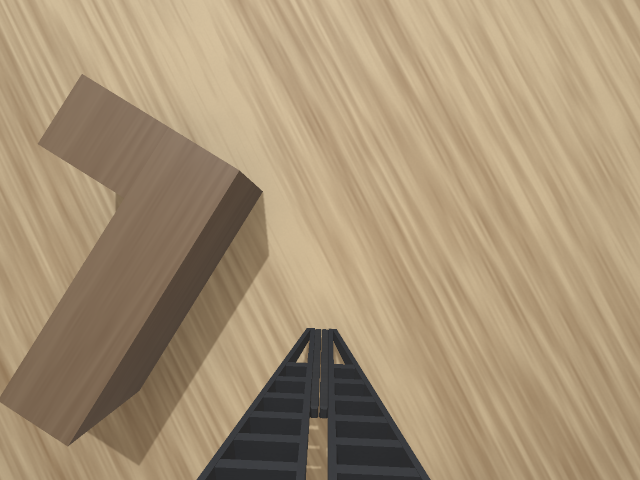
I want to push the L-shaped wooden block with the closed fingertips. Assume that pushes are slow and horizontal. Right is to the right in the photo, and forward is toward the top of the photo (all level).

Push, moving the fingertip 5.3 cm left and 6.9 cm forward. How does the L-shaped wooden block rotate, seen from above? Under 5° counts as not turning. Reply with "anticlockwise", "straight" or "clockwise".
anticlockwise
